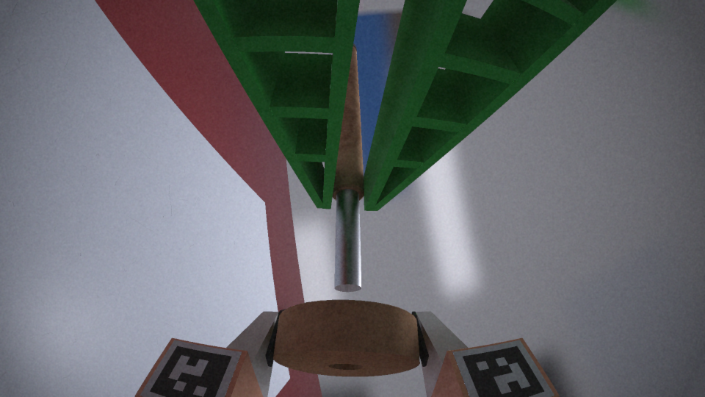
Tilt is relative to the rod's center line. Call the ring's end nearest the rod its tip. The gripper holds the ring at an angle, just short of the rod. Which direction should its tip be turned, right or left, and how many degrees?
Left, 2 degrees

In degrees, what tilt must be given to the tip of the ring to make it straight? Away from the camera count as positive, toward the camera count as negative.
-9°

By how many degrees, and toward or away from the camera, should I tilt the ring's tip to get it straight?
9 degrees, toward the camera.

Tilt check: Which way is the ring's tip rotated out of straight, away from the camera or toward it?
The tip is rotated 9° away from the camera.

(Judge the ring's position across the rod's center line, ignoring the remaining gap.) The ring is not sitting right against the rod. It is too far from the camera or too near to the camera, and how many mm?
Too far from the camera, by 2.2 mm.

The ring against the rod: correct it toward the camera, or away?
toward the camera

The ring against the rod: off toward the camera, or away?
away
